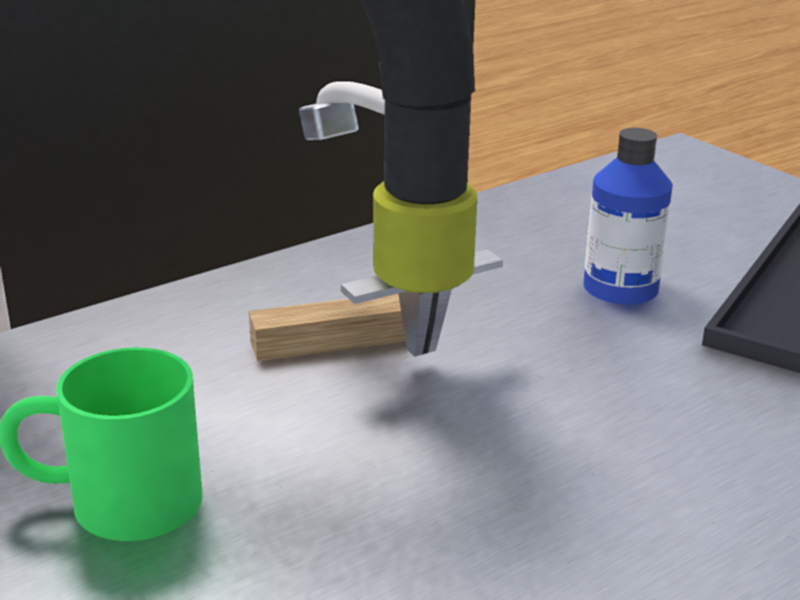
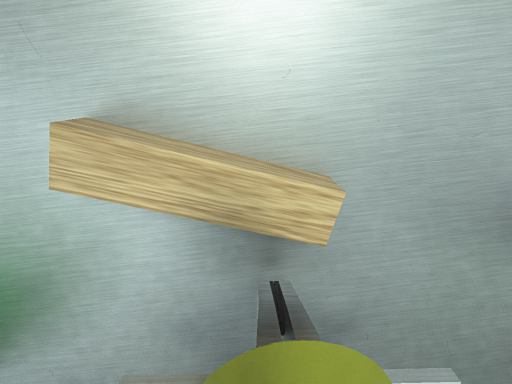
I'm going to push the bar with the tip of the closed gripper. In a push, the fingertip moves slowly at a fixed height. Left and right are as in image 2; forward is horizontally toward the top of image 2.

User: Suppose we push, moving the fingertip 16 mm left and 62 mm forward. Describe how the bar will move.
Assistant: It slides, and turns counterclockwise by about 20° (seen from above).

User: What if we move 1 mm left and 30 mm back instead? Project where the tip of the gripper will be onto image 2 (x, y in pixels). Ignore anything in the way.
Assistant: [270, 328]

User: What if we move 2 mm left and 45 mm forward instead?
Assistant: [270, 213]

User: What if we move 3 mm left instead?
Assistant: [268, 287]

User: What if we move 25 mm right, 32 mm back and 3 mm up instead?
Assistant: [315, 334]
